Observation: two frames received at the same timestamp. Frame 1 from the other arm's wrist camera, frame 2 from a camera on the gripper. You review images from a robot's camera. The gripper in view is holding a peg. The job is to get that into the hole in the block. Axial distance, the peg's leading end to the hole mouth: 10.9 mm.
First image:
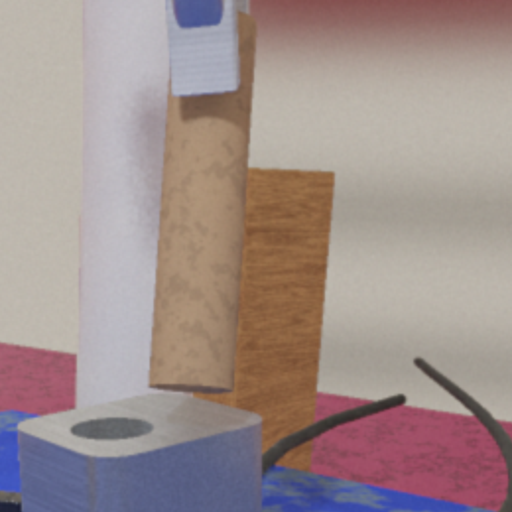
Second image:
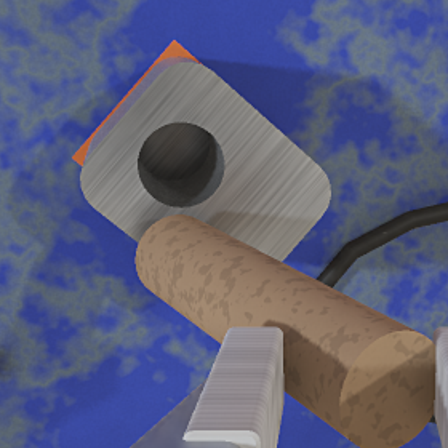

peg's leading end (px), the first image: (190, 388)
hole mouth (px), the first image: (111, 428)
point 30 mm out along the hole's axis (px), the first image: (107, 308)
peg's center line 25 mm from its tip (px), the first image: (197, 284)
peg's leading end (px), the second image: (176, 256)
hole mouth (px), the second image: (181, 165)
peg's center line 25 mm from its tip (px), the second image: (221, 284)
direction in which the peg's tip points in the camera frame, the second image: [-0.54, -0.23, 0.81]
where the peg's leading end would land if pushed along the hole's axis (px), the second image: (174, 245)
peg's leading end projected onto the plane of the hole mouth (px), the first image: (191, 432)
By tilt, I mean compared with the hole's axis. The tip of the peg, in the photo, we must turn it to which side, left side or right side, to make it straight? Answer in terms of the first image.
right
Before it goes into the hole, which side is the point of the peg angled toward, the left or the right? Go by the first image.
It's angled toward the left.
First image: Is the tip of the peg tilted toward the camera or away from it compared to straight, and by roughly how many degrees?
Toward the camera, 19°
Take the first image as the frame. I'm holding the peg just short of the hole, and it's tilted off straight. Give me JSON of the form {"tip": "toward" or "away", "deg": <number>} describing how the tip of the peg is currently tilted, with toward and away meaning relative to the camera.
{"tip": "toward", "deg": 19}
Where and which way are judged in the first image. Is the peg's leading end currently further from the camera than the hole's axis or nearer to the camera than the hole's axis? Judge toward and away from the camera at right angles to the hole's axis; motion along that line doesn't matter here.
nearer
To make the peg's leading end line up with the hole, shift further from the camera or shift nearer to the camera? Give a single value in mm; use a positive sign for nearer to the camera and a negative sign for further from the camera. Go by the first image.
-6
